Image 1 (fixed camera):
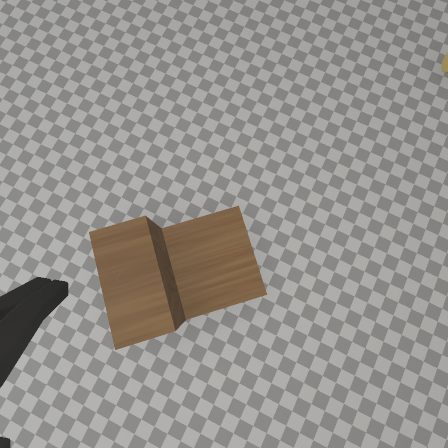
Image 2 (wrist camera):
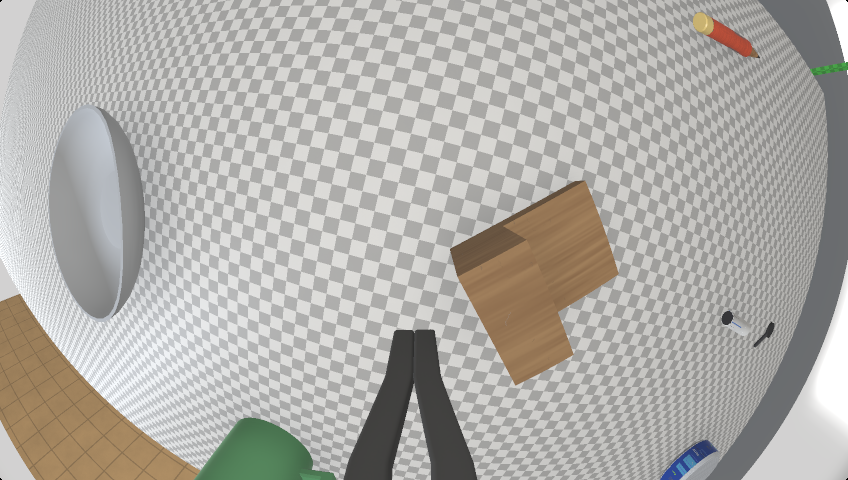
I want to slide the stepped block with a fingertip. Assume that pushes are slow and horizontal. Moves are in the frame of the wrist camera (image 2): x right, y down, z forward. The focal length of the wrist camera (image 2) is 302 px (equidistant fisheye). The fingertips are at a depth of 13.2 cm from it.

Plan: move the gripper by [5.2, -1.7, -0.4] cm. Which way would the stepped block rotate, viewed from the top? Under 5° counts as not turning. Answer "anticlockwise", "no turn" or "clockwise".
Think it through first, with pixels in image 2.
The push goes from [414, 335] to [530, 298].
In image 2, it goes mostly right.
The center of mass is at [526, 282]. Projected to the push's height, it's at [538, 295].
The push's line passes through the center of mass.
Pushing right, through the center of mass, slides it with almost no turn.
Answer: no turn

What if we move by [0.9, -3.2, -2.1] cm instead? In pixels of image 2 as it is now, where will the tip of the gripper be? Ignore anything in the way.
[438, 271]
